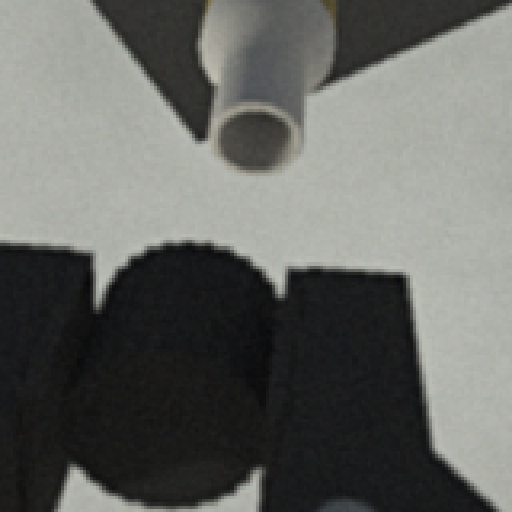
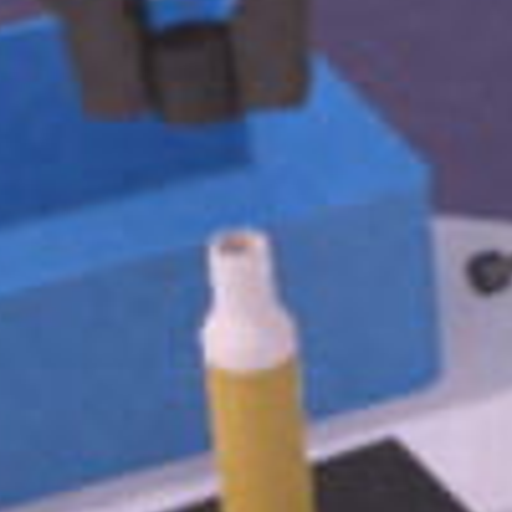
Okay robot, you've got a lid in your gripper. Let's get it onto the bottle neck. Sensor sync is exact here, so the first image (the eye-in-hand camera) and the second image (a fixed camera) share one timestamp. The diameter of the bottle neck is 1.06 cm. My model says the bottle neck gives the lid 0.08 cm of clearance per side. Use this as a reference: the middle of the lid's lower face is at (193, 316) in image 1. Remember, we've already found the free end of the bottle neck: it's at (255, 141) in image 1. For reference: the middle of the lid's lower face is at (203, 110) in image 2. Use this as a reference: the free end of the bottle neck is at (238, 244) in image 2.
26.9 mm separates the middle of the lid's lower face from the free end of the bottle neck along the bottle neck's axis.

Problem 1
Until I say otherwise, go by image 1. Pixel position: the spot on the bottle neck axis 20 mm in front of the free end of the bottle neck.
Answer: (240, 269)

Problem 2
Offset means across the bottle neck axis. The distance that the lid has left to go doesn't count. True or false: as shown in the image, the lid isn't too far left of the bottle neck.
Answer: False

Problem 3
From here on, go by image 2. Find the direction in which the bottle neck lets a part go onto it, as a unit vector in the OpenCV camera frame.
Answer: [0.00, 0.84, 0.54]

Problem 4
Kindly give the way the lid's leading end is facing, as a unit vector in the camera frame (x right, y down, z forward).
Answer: [0.05, 0.89, 0.45]

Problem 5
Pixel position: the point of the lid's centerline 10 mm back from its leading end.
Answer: (195, 57)

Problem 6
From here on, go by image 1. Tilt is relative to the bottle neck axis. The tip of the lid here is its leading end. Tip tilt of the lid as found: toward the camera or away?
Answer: As found, the tip is tilted 6° away from the camera.

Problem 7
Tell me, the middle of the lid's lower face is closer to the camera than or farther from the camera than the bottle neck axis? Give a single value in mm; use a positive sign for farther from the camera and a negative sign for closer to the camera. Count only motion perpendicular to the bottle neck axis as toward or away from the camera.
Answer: -0.4

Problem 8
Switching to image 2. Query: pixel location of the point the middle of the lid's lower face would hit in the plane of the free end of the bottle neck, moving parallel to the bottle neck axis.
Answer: (219, 242)

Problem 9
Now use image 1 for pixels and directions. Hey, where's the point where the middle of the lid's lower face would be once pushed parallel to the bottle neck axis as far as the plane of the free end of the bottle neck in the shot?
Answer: (223, 134)

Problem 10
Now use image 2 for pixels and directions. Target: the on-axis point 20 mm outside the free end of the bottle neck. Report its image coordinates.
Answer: (228, 146)

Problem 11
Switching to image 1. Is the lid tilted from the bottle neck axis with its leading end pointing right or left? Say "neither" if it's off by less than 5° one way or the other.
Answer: neither

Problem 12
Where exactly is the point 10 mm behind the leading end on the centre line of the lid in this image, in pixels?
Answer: (173, 396)
